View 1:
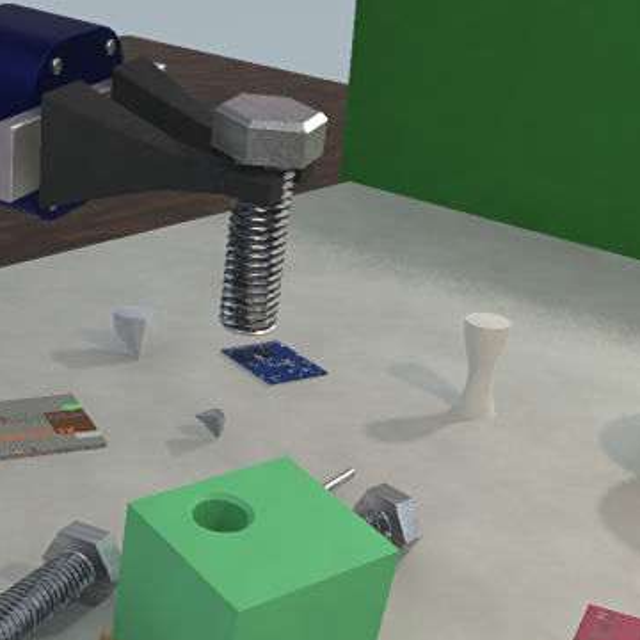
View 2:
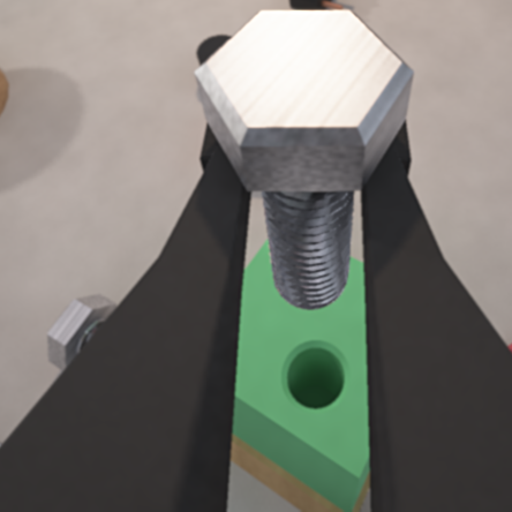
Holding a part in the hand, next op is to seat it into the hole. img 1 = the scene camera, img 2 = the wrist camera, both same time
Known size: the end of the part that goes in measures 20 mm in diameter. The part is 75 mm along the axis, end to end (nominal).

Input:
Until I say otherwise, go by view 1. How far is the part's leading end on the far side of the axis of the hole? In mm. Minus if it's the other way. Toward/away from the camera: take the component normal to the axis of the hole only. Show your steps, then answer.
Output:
View 1: tip at (247, 324), hole at (221, 512)
View 2: tip at (310, 274), hole at (315, 375)
Let g be the gap along the axis, d the offset away from view 1's camera, and s the offset to the right in view 1
s ≈ -1.8 mm
In view 1 it looks 64.7 mm out along the axis: 0.82 g + 0.58 d = 64.7
In view 2 it looks -1.4 mm across the axis (right is positive): -0.94 d - 0.33 s = -1.4
Solving: g = 77.4 mm, d = 2.1 mm
=> 2.1

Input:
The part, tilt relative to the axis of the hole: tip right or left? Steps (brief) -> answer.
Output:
Tip at (247, 324)
50 mm back along its center line: (263, 184)
If it were straight, that would be at (269, 187)
The difference has a component of 6.8 px left
At about 3.12 px/mm, that's 6.8 / 3.12 = 2.2 mm
Its back end leans asin(2.2 / 50) = 3° that way, so its tip points right
=> right

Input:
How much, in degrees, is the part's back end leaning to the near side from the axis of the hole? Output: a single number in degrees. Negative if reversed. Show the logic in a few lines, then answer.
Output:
If it were straight, the part would be seen about 63° from end-on
It's seen about 65° from end-on
Its back end leans 65 - 63 = 2° to the far side, so its tip points to the near side
=> -2
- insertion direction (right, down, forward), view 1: [-0.19, 0.83, 0.52]
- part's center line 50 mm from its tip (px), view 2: (307, 157)
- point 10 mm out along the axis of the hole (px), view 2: (315, 364)
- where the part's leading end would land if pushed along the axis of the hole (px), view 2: (311, 382)
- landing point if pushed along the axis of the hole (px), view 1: (216, 508)

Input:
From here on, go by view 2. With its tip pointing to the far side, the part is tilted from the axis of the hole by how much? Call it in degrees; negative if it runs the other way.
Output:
3

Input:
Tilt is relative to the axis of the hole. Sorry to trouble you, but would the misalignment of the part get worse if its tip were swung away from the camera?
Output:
Yes

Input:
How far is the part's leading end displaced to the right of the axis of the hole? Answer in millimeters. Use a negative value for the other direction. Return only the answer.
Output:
-1.5

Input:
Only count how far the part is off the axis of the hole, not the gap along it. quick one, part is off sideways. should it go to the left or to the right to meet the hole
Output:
to the right
